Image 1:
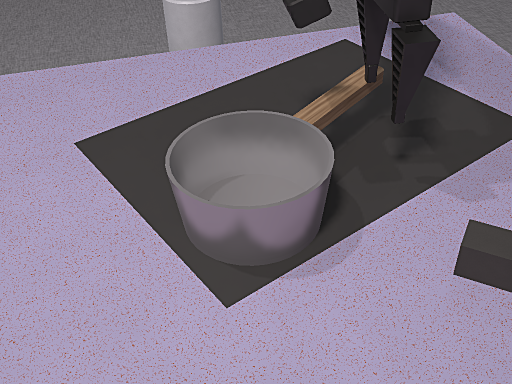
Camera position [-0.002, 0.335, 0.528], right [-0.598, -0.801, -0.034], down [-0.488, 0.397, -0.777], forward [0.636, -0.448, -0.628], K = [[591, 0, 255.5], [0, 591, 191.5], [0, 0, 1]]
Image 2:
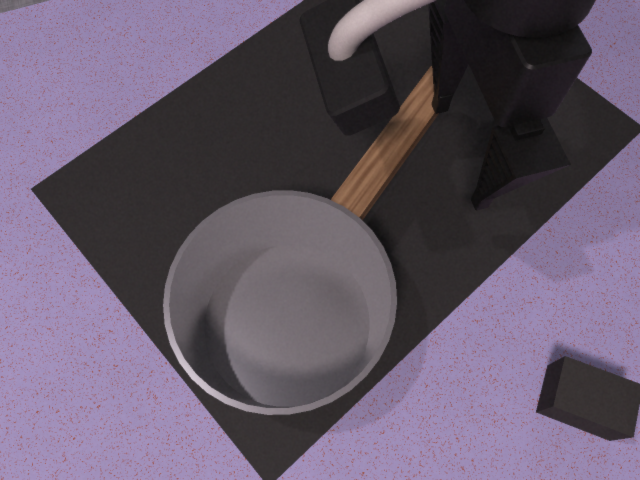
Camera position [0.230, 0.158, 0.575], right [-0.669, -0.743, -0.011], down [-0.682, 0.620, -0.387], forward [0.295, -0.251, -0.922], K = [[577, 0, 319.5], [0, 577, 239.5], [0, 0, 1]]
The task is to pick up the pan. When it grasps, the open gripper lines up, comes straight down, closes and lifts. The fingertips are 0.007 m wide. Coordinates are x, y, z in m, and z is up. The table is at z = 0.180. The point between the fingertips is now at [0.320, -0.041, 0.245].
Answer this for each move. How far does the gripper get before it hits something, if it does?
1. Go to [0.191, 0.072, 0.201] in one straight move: About 0.006 m
